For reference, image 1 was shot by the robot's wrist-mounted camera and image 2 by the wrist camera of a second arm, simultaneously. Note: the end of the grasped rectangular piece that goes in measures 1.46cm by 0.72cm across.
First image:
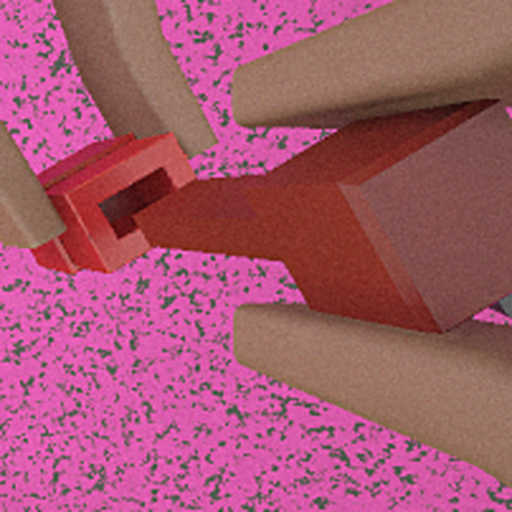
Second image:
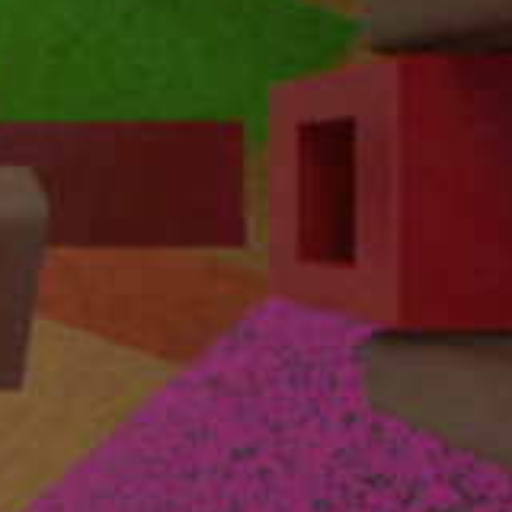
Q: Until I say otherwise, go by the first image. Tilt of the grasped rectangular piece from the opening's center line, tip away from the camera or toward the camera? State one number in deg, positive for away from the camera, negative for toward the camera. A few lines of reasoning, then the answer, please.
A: If it were straight, the grasped rectangular piece would be seen about 34° from end-on
It's seen about 34° from end-on
Its rear end leans 34 - 34 = 0°
Answer: 0
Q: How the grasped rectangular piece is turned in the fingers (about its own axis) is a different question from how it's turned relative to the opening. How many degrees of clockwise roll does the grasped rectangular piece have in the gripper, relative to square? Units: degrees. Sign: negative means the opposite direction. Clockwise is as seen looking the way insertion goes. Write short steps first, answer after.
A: Across its tip, its midline runs from [163, 197] to [180, 228]
Square in the fingers, that would run from [172, 195] to [172, 230]
So it's rolled about 31° counterclockwise
Answer: -31
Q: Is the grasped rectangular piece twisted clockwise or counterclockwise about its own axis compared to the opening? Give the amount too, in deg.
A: 1° counterclockwise
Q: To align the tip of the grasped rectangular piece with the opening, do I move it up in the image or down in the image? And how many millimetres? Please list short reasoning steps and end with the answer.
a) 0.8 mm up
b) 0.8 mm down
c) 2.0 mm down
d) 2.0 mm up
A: Tip at [172, 212], opening at [141, 203]
Gap along the axis ≈ 9.7 mm
Pushed straight in, it lands at [142, 212]
Its miss has a component of 9.3 px down in the image
Scale that way ≈ 4.55 px/mm
Offset = 9.3 / 4.55 = 2.0 mm
Answer: d
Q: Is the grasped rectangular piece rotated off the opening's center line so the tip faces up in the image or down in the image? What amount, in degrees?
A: 0°
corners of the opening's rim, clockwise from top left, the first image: [98, 203], [164, 166], [184, 202], [119, 240]
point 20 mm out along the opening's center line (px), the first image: [208, 202]
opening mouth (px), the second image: [322, 192]
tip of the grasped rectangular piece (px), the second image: [227, 185]
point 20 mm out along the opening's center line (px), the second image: [146, 192]
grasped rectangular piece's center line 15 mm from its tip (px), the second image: [99, 184]
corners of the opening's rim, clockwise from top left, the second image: [295, 124], [352, 115], [352, 268], [295, 259]
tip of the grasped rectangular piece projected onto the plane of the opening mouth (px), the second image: [311, 185]
